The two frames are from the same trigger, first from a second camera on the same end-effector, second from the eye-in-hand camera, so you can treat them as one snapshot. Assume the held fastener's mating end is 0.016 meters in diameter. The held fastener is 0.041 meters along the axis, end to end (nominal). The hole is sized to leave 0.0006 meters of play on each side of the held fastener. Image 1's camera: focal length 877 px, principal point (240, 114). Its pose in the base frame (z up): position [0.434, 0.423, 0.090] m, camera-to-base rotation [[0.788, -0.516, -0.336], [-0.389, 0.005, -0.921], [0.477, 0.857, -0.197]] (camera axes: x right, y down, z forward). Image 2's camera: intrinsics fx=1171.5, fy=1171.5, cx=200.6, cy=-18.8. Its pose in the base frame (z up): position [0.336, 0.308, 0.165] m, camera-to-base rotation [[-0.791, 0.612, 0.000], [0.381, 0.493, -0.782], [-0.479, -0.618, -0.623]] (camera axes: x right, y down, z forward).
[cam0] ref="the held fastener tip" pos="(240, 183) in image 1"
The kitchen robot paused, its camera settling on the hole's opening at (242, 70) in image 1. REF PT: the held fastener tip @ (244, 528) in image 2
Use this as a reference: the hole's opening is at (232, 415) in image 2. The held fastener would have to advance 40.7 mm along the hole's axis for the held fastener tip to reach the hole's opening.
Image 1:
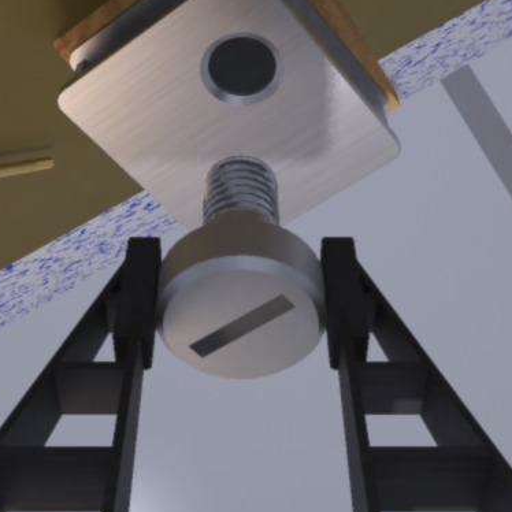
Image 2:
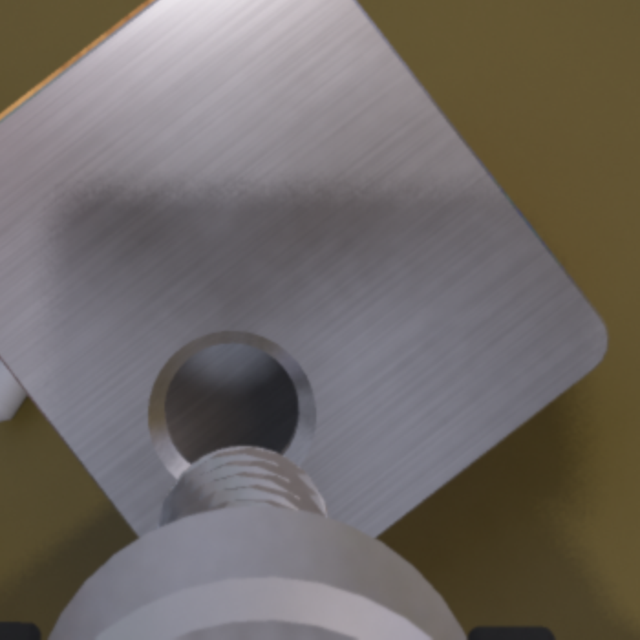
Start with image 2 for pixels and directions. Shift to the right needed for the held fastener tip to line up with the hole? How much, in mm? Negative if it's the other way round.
-1
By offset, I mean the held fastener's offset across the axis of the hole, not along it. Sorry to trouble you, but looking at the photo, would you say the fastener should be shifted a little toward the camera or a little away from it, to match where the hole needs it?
away
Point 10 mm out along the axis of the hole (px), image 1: (242, 90)
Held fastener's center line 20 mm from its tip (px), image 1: (240, 246)
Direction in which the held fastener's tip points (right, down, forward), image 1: [0.00, -0.55, 0.84]
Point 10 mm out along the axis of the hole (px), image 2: (233, 446)
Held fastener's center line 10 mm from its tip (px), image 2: (247, 584)
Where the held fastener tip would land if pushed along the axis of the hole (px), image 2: (234, 380)
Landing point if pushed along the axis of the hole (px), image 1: (240, 84)
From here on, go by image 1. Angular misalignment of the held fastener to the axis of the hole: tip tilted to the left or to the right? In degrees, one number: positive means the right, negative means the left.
0
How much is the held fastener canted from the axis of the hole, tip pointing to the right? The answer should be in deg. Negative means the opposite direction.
0
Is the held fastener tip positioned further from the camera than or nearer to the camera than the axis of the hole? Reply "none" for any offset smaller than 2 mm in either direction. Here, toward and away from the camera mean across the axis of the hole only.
Further
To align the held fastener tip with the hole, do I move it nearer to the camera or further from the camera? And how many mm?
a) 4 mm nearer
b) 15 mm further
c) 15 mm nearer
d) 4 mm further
a
